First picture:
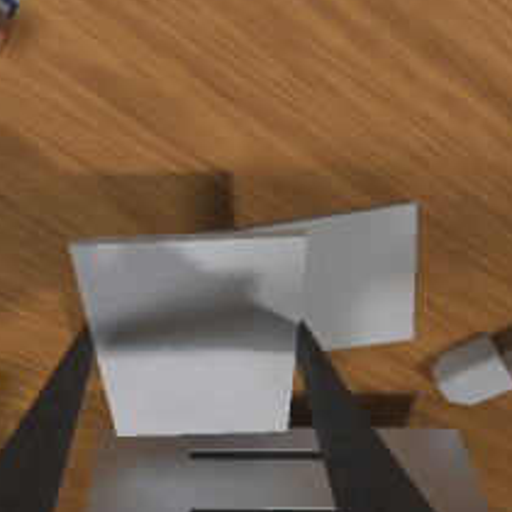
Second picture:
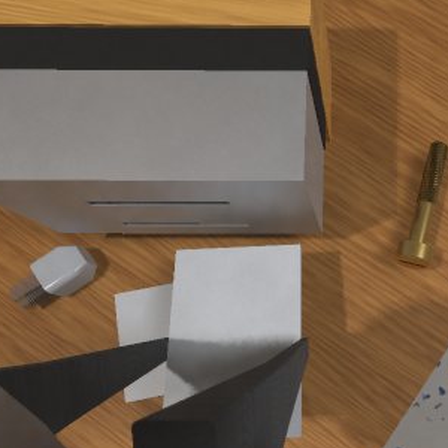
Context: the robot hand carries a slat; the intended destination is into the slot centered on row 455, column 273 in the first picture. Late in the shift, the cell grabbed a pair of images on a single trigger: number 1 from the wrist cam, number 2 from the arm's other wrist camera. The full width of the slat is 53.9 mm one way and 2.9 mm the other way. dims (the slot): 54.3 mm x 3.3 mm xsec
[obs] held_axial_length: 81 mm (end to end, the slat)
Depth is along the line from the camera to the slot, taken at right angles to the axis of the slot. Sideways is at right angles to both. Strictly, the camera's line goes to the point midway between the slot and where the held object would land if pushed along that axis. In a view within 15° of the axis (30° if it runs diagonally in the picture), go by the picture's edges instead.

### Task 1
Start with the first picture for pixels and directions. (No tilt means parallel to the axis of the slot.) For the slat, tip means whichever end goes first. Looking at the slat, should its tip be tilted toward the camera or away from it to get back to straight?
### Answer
toward
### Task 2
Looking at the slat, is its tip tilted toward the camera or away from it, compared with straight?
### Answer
away
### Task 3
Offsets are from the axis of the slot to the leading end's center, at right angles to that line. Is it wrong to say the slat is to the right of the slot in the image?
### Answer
Yes
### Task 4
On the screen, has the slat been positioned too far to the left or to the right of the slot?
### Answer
It has been positioned too far to the left.
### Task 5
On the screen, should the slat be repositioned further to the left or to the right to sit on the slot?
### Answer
It should be repositioned further to the right.
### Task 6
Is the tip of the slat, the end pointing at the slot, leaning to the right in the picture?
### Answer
Yes
